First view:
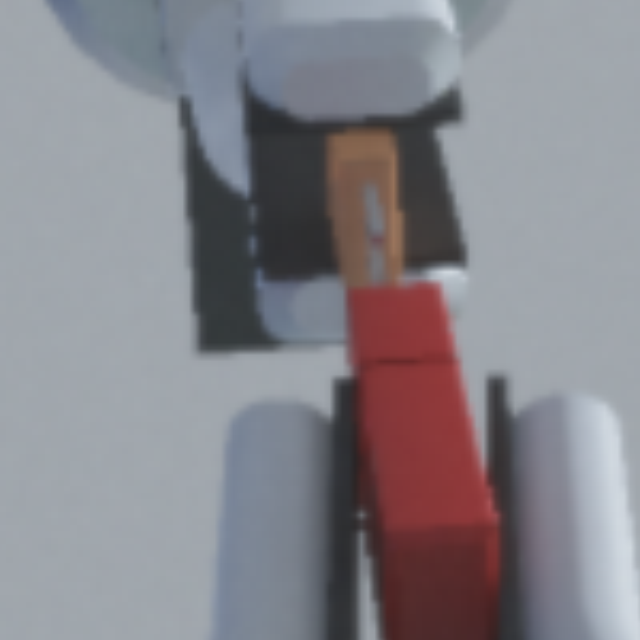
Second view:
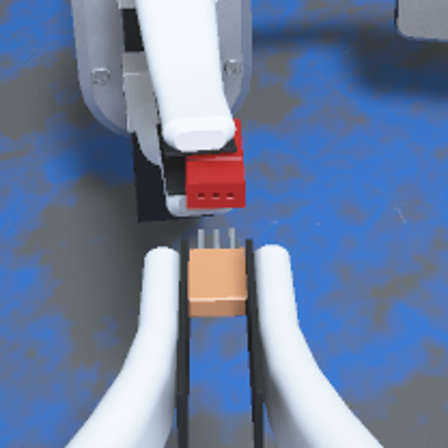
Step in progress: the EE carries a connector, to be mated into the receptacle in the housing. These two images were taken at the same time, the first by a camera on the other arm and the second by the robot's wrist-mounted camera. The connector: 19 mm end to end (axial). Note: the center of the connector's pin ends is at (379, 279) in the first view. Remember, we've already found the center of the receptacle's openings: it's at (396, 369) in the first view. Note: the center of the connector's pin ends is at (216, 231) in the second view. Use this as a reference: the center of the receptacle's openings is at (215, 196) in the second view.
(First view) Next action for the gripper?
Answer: It's lined up and straight, so guide it straight in.

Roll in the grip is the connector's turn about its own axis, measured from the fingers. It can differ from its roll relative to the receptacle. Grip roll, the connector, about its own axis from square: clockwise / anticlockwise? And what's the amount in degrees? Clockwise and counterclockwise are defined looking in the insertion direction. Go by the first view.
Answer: 0.0 degrees
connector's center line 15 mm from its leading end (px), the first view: (358, 168)
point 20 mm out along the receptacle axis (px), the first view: (366, 206)
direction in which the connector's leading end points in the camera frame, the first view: [0.10, 0.40, -0.91]
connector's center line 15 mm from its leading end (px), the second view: (217, 289)
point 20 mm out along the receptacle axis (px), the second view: (217, 266)
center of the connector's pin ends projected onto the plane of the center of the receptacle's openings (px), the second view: (215, 196)
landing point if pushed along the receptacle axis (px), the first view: (396, 369)
